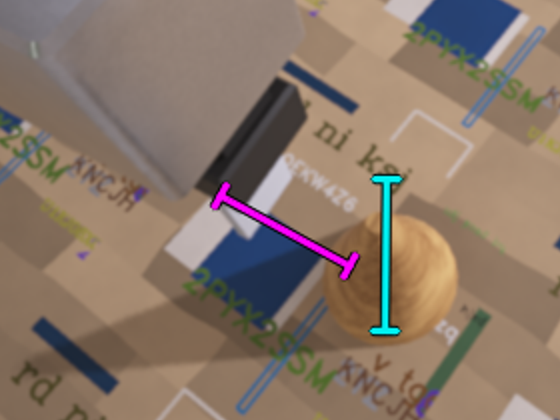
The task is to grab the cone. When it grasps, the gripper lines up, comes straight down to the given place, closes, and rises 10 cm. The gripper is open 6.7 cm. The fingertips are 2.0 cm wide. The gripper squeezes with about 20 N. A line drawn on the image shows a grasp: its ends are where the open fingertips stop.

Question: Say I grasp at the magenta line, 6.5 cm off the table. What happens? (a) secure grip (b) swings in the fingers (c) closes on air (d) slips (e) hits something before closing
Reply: e
